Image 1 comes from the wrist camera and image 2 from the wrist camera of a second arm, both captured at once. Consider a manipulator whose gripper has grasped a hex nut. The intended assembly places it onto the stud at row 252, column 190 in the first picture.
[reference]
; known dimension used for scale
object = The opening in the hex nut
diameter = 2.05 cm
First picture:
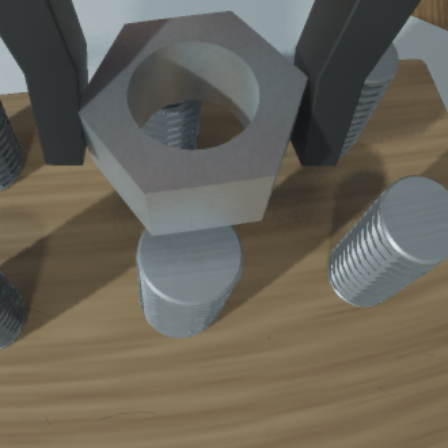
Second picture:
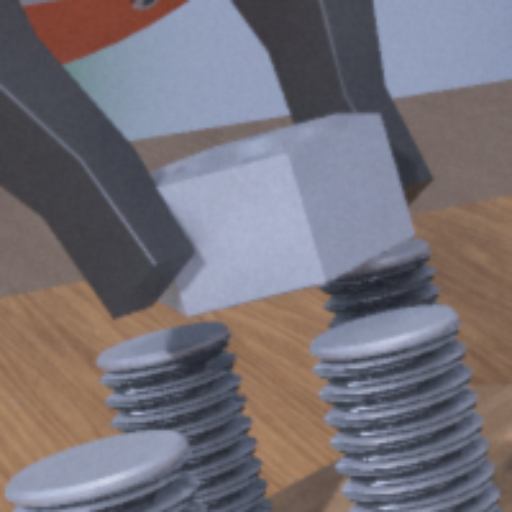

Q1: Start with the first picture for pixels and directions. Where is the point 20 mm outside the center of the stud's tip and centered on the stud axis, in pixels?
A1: (199, 210)
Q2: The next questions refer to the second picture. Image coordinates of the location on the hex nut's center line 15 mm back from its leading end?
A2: (252, 163)
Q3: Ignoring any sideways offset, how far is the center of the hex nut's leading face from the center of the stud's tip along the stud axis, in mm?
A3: 7.9 mm
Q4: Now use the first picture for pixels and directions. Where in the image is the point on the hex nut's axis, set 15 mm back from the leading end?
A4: (193, 99)
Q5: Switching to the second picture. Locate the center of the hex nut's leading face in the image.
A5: (284, 270)
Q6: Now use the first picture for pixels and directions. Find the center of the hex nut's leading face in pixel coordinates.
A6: (193, 146)
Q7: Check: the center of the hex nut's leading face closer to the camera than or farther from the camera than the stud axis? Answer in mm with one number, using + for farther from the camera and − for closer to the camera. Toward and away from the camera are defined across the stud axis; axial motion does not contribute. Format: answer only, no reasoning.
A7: +17.2
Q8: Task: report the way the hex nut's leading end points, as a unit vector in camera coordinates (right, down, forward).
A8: [0.09, 0.53, 0.84]
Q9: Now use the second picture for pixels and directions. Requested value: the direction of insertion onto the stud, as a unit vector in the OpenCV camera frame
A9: [0.23, 0.97, 0.07]
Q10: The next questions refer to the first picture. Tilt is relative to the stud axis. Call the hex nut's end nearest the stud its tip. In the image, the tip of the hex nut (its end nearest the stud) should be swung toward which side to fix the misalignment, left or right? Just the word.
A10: left
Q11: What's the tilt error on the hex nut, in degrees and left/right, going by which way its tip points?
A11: 4° right
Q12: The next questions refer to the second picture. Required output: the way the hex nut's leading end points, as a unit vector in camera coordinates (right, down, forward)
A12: [0.28, 0.95, 0.11]
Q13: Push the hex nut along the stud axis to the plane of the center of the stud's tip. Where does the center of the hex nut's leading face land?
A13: (298, 326)
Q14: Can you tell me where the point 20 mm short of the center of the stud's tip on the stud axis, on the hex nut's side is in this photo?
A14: (346, 172)
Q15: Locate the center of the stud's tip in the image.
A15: (382, 325)
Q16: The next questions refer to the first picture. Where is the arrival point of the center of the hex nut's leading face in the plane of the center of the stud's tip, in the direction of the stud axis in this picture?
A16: (190, 166)
